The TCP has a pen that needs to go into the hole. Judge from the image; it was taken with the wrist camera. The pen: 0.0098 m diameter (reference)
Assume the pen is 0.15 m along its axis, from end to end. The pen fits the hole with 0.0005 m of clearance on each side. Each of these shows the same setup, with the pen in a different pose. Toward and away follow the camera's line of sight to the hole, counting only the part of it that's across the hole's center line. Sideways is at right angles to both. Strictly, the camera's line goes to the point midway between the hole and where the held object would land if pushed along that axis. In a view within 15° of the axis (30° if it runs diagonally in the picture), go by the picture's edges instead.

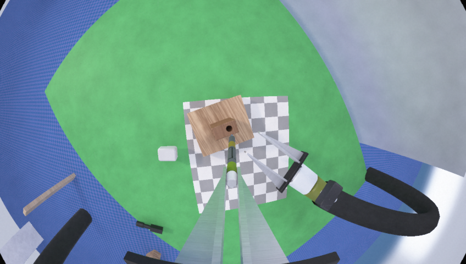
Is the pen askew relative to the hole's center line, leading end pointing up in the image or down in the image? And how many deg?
Up, 5.9 degrees

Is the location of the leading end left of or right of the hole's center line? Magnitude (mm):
Right, 4.5 mm

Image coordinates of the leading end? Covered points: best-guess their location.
(231,134)

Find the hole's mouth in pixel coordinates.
(229,128)

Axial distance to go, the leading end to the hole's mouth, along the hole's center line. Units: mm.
Can't tell exactly when looking along the axis: probably 0 to 19 mm. A look from the side would help.

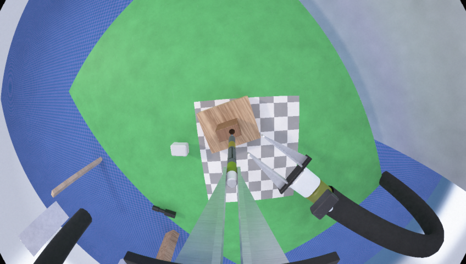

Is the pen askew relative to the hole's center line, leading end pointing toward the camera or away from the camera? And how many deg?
0.0 degrees

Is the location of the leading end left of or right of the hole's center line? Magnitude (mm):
0.0 mm

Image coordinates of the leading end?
(232,134)

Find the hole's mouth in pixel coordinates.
(232,131)

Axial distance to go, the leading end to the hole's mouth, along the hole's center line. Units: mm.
Can't tell exactly from this far: probably 4 to 34 mm. A closer look would settle it.

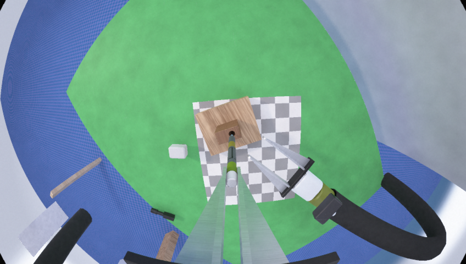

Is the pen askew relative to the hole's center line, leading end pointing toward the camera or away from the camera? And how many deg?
0.0 degrees

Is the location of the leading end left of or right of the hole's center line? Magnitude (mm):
0.0 mm

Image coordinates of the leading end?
(231,134)

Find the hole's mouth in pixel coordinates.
(231,133)

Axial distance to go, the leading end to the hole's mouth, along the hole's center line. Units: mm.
Can't tell exactly from this far: probably 0 to 21 mm. A closer look would settle it.

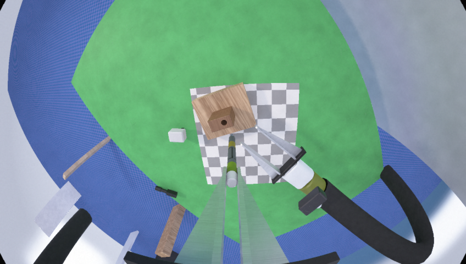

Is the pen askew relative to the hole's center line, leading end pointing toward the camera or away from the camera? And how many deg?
Away, 10.4 degrees

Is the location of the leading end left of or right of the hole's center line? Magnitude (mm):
Right, 17.8 mm

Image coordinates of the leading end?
(231,134)

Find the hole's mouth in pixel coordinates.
(224,122)

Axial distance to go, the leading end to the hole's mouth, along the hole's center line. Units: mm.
Can't tell exactly from this far: probably 8 to 38 mm. A closer look would settle it.

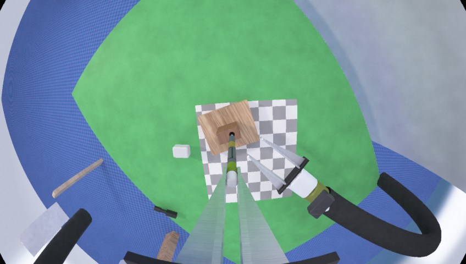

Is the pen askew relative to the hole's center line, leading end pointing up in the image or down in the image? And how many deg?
Up, 0.6 degrees

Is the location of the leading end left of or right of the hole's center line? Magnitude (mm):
0.0 mm

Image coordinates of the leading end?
(231,134)

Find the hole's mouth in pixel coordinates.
(232,134)

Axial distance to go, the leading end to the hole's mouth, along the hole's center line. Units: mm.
Can't tell exactly from this far: probably 15 to 46 mm. A closer look would settle it.

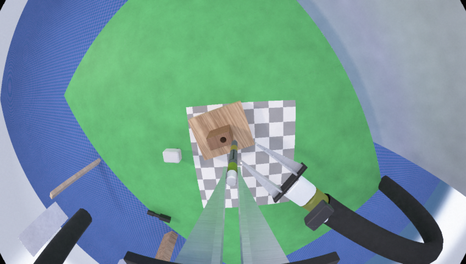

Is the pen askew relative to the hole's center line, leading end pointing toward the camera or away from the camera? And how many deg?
Away, 4.3 degrees

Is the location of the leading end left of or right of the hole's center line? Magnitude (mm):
Right, 19.8 mm

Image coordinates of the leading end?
(234,139)

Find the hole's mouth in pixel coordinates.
(223,140)

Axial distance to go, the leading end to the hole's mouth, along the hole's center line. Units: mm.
Can't tell exactly from this far: probably 0 to 19 mm. A closer look would settle it.

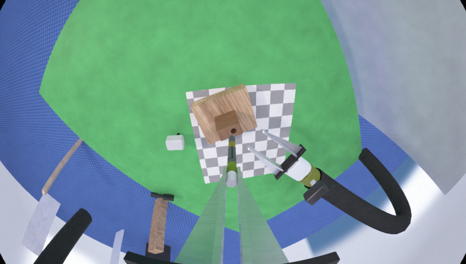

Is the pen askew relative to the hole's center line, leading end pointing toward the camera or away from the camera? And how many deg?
Away, 18.6 degrees

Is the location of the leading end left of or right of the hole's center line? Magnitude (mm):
Left, 4.5 mm

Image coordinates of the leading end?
(231,134)

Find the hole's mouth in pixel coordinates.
(233,131)

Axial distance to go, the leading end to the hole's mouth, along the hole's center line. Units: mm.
Can't tell exactly from this far: probably 0 to 28 mm. A closer look would settle it.

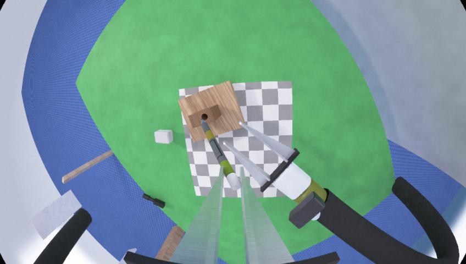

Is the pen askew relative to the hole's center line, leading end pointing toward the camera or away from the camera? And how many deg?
Away, 18.9 degrees

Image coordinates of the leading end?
(201,118)

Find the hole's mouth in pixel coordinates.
(204,116)

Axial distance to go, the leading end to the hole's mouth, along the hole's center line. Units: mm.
Can't tell exactly from this far: probably 0 to 28 mm. A closer look would settle it.
